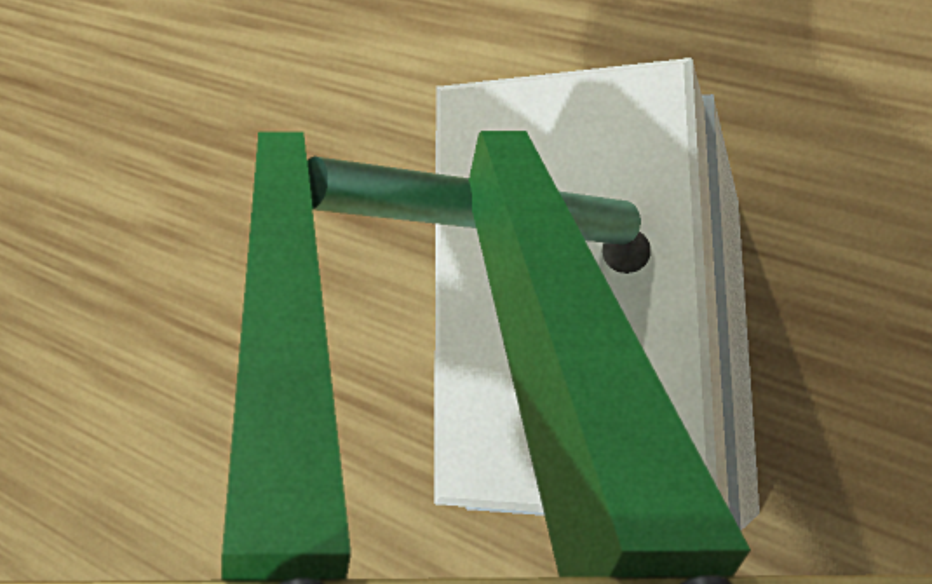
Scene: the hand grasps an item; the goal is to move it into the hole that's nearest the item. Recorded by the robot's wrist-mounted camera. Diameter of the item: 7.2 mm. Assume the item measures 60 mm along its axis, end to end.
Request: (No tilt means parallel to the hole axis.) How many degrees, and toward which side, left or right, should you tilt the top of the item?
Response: 32 degrees, right
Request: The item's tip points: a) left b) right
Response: b
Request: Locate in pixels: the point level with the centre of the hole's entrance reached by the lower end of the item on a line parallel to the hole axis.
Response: (624, 225)
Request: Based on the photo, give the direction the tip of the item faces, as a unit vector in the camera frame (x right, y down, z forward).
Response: [0.87, 0.11, 0.49]
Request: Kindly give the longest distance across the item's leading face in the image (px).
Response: 44 px
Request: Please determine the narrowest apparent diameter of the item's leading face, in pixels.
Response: 36 px
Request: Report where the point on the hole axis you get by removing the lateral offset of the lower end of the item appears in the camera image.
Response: (624, 248)
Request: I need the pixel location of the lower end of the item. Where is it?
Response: (622, 222)
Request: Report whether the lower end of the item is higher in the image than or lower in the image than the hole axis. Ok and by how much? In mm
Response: higher, 4.2 mm
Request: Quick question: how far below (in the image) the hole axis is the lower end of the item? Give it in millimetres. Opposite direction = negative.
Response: -4.2
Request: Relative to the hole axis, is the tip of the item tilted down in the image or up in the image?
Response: up
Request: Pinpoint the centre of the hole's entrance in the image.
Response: (626, 250)
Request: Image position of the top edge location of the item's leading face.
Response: (619, 200)
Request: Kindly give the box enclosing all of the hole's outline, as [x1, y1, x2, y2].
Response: [602, 227, 650, 273]
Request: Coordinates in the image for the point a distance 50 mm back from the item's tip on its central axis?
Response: (373, 190)
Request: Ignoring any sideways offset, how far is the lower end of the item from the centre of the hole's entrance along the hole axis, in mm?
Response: Hard to tell from nearly end-on: about 0 to 7 mm. A side view would help.
